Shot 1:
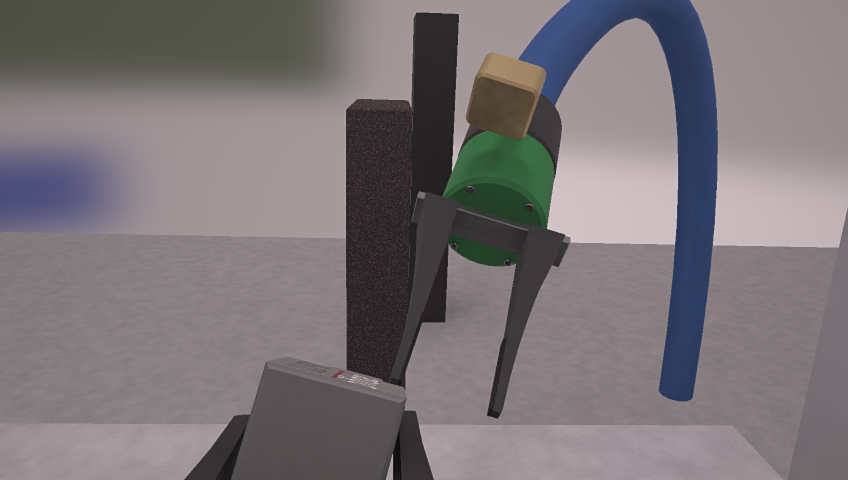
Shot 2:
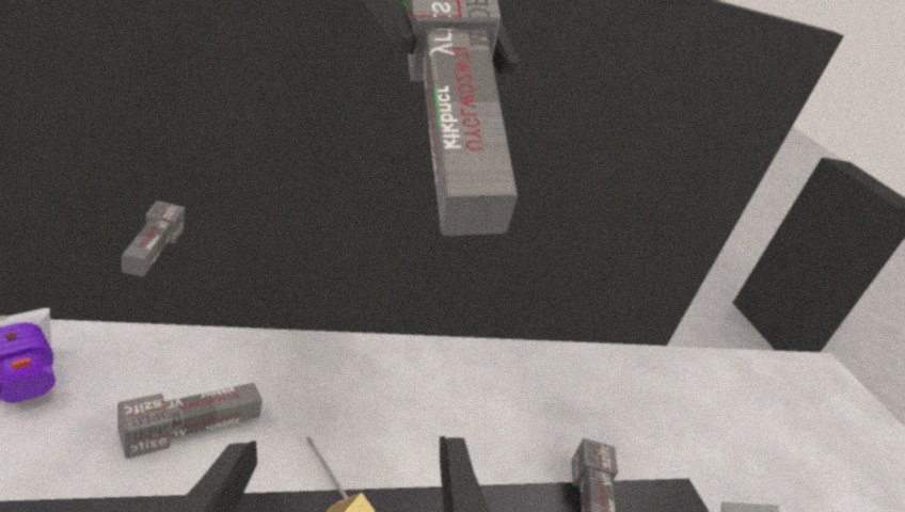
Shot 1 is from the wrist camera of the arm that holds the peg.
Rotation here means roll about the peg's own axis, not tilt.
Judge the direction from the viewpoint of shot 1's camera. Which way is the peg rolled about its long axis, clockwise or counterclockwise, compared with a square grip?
Clockwise

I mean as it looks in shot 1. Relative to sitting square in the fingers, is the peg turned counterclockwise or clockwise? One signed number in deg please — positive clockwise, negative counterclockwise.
16

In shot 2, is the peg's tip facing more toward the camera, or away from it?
Toward
